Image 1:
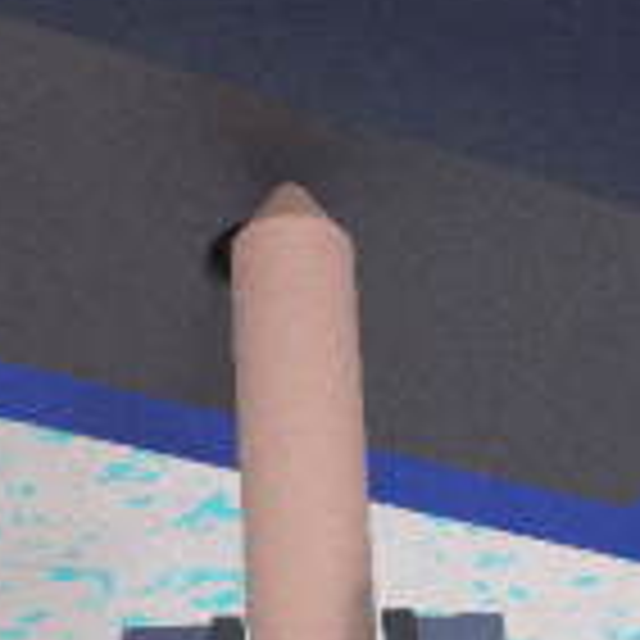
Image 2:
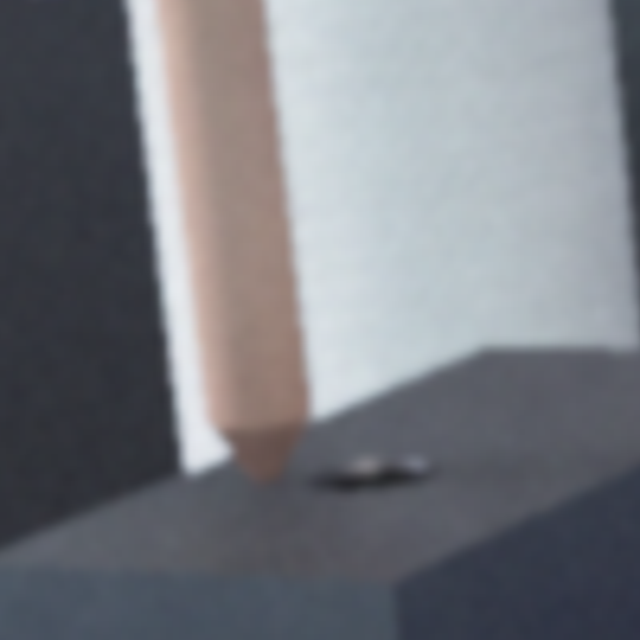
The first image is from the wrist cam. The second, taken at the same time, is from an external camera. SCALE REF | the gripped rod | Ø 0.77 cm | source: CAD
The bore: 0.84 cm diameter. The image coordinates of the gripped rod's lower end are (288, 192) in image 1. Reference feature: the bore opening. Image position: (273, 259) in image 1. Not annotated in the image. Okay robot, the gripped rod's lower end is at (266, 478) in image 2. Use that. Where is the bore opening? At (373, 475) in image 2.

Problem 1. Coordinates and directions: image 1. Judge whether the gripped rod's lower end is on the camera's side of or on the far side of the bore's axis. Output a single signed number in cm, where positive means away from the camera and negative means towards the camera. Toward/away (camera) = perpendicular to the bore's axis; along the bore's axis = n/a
-0.73
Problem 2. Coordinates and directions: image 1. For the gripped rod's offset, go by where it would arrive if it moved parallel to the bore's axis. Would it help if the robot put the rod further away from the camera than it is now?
Yes
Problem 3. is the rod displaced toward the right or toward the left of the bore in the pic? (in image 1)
toward the right
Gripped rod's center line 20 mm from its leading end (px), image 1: (302, 460)
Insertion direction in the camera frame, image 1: [-0.12, -0.90, 0.42]
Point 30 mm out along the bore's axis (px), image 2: (330, 44)
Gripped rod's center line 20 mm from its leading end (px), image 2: (233, 195)
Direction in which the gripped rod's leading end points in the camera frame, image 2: [0.08, 0.96, 0.26]
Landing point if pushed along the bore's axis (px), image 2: (266, 481)
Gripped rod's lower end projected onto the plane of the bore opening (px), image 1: (288, 190)
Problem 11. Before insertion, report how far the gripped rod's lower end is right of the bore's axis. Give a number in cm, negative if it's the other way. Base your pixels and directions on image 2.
-0.73
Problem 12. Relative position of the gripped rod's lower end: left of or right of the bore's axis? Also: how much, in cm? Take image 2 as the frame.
Left, 0.73 cm
